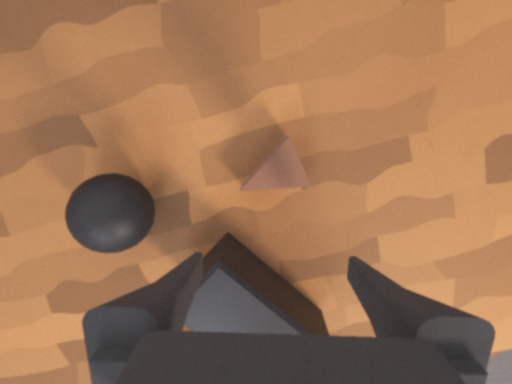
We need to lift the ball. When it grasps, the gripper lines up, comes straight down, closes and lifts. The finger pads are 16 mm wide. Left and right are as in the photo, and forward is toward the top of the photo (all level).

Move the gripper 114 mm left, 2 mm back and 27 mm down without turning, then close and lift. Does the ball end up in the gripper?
No.

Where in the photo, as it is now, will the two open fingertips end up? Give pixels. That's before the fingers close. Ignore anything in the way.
(53, 246) and (176, 249)

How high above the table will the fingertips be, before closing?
36 mm
